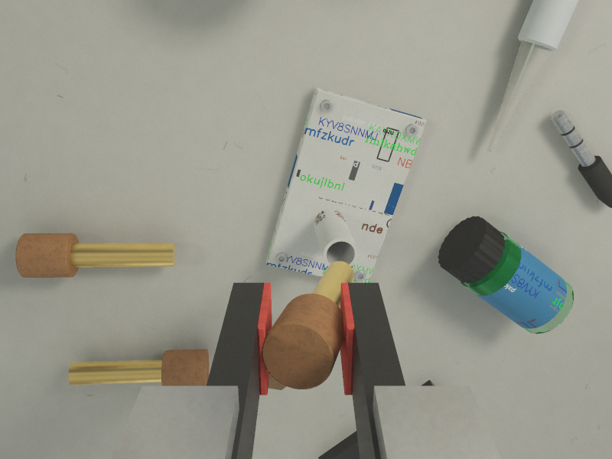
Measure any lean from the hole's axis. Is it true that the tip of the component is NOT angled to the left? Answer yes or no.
yes
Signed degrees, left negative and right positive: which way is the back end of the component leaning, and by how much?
-16°
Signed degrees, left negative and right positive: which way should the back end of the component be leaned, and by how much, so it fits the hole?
+16°
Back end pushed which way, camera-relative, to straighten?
Away from the camera.
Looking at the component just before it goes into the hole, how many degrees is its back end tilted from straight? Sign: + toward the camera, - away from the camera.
+12°
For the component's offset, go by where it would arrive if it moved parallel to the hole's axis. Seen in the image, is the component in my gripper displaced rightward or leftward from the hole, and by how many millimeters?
Leftward, 3 mm
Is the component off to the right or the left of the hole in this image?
The left
